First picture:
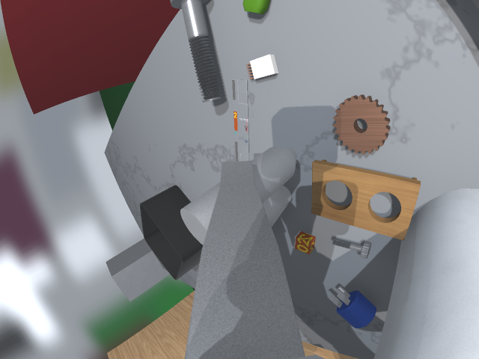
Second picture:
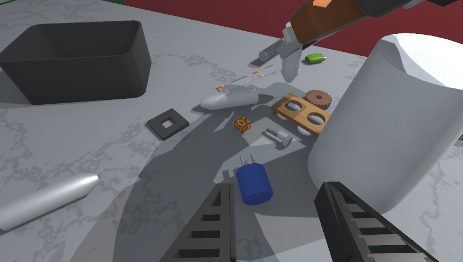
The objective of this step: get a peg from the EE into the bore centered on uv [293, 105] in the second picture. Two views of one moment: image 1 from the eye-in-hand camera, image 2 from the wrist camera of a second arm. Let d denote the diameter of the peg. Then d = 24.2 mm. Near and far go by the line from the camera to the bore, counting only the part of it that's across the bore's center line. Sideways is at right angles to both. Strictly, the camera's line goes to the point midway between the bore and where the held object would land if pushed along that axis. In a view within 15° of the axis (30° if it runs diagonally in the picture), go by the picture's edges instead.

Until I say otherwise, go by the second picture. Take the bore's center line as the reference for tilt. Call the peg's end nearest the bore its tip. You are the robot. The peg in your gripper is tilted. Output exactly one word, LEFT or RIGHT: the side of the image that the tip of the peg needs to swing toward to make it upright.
LEFT
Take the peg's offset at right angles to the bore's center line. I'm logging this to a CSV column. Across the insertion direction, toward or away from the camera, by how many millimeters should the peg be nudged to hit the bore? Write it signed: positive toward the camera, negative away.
42.4
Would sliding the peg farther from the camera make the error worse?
Yes
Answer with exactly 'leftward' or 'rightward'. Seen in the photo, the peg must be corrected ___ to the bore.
rightward
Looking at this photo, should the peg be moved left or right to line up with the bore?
It should be moved right.
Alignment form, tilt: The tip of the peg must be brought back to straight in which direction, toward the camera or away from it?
The tip must be brought back 4° toward the camera.
